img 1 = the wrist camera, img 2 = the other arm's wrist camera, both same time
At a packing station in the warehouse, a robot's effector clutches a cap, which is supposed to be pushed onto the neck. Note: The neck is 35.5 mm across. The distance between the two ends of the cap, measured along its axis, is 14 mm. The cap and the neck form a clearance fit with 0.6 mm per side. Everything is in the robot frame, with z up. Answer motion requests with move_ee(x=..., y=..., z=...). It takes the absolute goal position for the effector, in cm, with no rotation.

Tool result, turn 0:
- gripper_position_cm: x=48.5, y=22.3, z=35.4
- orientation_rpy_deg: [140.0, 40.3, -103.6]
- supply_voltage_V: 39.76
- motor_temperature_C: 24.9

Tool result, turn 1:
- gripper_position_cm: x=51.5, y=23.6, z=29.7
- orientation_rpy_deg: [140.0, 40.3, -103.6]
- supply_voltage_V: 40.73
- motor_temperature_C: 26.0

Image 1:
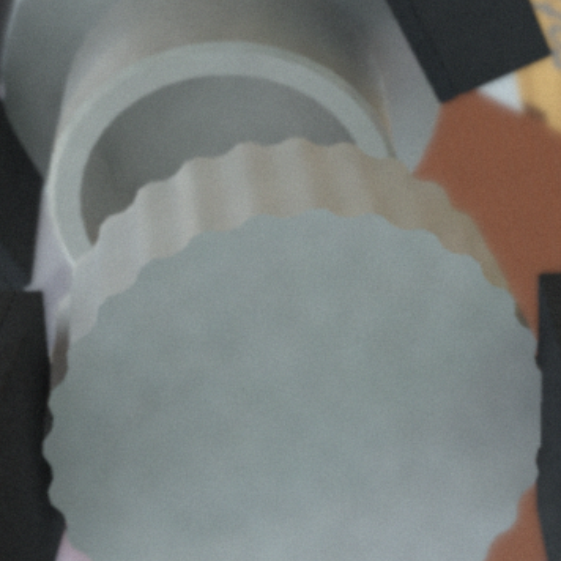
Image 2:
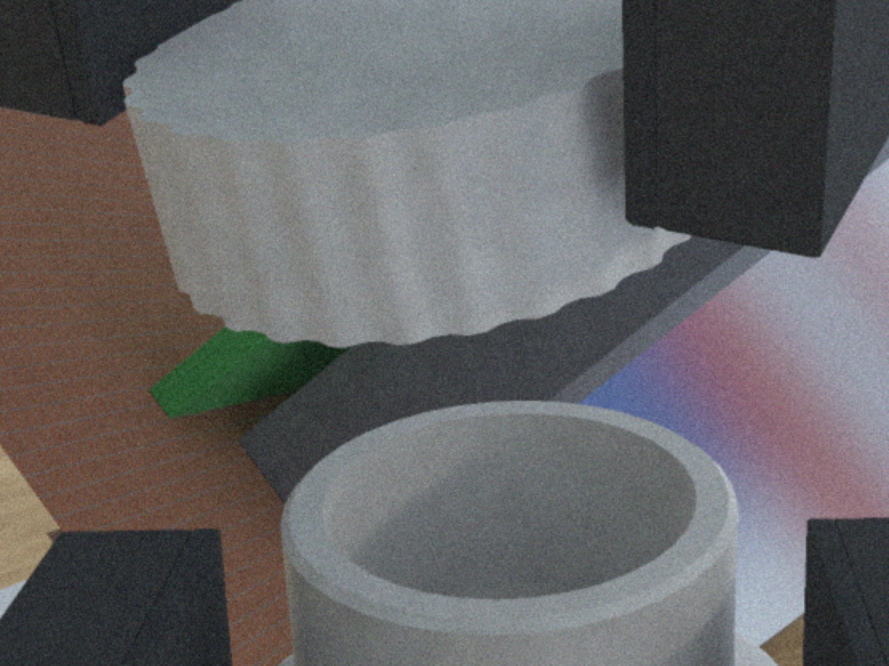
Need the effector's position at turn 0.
x=48.5, y=22.3, z=35.4
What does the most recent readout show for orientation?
[140.0, 40.3, -103.6]
